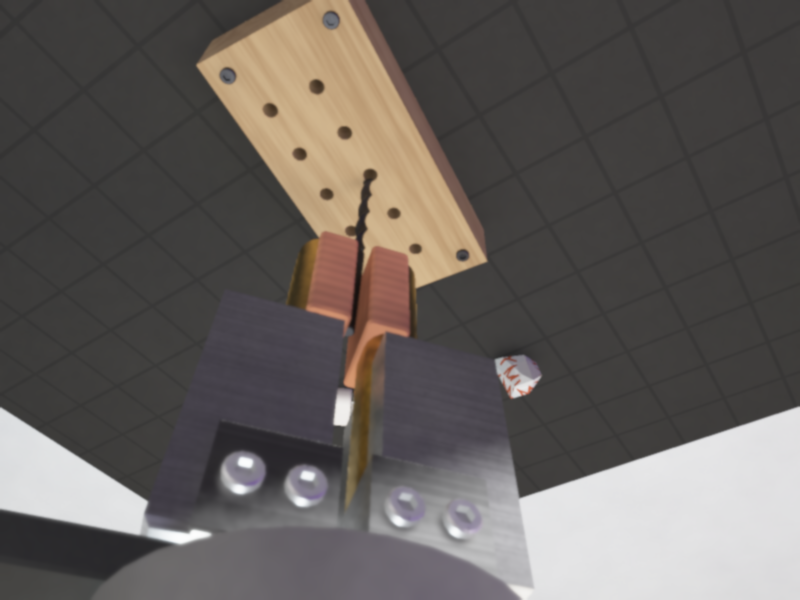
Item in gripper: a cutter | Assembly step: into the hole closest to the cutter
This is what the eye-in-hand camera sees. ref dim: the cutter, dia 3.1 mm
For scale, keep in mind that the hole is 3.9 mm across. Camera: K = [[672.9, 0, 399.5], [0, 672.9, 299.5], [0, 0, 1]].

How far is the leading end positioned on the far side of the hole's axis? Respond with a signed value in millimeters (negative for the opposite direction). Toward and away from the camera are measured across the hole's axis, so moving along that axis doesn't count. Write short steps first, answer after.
Leading end at (368, 181), hole at (370, 175)
Gap along the axis ≈ 0.2 mm
Pushed straight in, it lands at (368, 180)
Its miss has a component of 6.0 px away from the camera
Scale that way ≈ 3.24 px/mm
Offset = 6.0 / 3.24 = 1.9 mm
=> 1.9
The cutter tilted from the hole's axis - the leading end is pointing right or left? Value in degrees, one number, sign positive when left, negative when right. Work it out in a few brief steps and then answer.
Leading end at (368, 181)
50 mm back along its center line: (351, 301)
If it were straight, that would be at (353, 302)
The difference has a component of 2.5 px left
At about 4.69 px/mm, that's 2.5 / 4.69 = 0.5 mm
Its back end leans asin(0.5 / 50) = 1° that way, so its leading end points right
=> -1
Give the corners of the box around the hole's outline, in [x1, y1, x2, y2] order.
[363, 168, 377, 181]
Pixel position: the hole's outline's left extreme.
(363, 174)
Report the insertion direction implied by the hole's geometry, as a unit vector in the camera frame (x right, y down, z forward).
[0.03, -0.65, 0.76]
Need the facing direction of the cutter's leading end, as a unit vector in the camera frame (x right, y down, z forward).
[0.04, -0.65, 0.76]
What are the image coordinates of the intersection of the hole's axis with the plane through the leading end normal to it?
(370, 175)
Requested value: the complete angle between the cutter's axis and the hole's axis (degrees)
1°
